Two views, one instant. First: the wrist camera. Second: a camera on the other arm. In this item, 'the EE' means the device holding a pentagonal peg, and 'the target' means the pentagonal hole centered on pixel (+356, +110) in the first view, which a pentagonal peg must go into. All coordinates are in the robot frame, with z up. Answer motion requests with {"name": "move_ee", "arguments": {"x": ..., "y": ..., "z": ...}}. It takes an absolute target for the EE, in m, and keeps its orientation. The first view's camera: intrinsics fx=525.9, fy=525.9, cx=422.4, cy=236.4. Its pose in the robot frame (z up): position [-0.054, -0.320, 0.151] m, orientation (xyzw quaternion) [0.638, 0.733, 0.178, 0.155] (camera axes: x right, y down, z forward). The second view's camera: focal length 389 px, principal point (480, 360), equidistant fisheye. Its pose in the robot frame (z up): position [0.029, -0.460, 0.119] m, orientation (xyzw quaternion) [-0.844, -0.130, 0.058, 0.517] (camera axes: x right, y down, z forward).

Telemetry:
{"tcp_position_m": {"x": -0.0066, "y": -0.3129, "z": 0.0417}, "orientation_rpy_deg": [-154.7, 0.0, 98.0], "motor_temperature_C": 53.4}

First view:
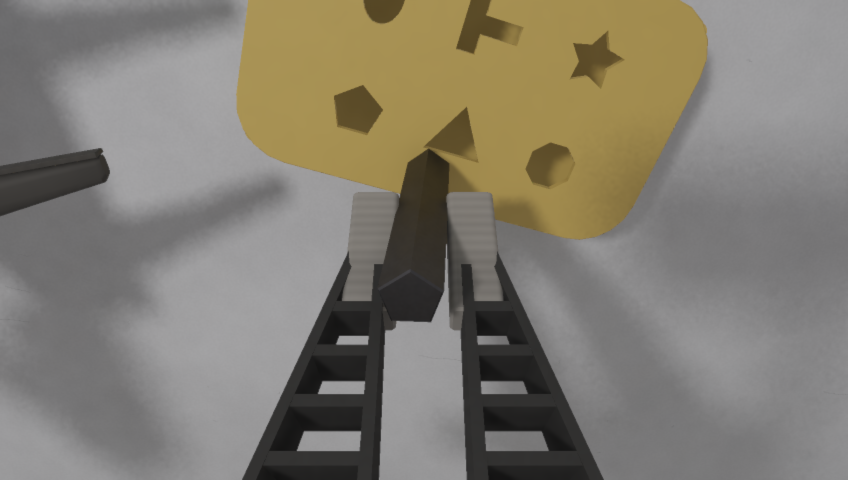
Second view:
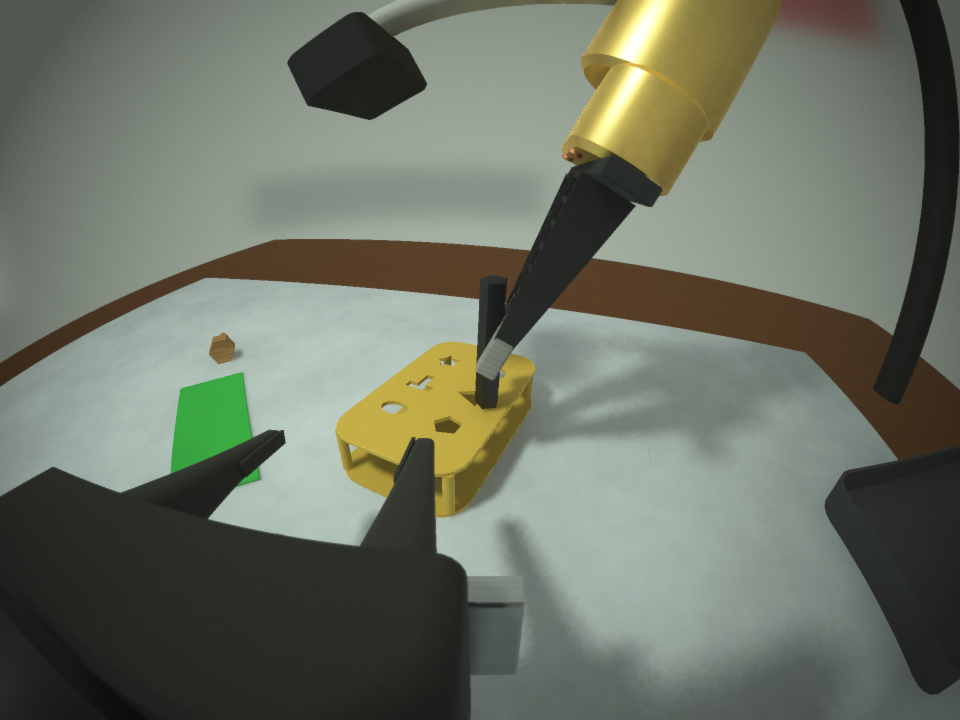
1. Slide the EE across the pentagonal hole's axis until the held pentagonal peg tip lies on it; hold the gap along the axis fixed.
{"name": "move_ee", "arguments": {"x": -0.0189, "y": -0.3332, "z": 0.0417}}
